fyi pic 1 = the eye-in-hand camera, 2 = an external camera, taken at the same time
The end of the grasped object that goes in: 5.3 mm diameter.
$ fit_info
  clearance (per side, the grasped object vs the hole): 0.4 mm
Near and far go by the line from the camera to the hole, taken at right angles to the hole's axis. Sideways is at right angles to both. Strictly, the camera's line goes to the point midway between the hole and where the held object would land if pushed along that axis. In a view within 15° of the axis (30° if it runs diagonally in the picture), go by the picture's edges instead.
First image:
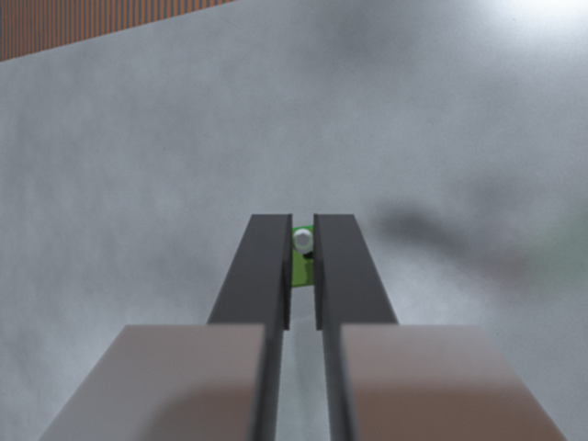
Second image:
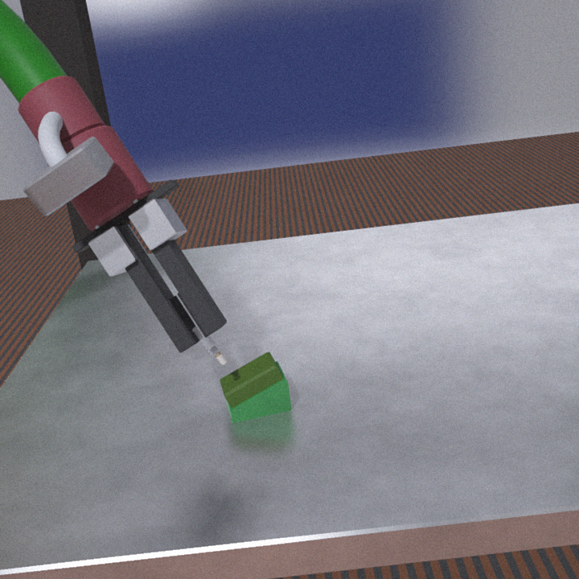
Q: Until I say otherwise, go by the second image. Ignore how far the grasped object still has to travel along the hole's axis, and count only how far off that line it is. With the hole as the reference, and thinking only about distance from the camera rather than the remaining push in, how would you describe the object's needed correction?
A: Further from the camera

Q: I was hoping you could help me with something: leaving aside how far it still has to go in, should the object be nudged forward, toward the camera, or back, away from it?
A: back

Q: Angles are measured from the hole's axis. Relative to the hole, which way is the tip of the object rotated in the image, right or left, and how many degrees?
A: Right, 5.7 degrees

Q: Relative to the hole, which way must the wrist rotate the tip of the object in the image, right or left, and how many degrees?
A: Left, 5.7 degrees

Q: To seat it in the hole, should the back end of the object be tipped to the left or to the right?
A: right
